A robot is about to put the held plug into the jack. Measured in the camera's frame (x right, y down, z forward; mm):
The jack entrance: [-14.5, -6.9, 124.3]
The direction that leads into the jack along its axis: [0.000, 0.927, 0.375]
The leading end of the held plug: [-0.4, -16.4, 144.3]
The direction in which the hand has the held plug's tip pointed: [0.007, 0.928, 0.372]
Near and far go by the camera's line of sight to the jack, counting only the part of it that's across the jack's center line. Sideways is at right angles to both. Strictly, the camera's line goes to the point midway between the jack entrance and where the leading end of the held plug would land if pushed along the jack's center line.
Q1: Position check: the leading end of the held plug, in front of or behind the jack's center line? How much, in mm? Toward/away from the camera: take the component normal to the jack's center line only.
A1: 21.2 mm behind

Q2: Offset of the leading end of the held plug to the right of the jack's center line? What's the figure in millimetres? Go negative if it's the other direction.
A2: +15.4

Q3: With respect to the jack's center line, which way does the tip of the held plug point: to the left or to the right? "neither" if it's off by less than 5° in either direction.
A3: neither
